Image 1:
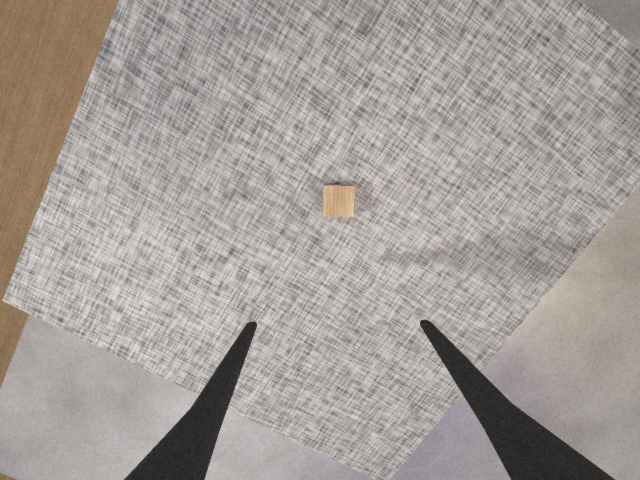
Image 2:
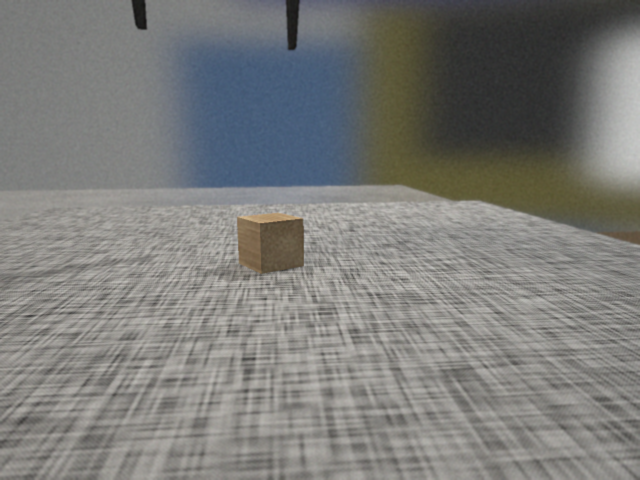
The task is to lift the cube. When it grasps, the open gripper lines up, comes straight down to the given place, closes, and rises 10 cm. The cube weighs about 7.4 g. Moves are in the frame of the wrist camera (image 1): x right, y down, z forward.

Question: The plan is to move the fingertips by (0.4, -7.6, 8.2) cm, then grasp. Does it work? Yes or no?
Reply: Yes
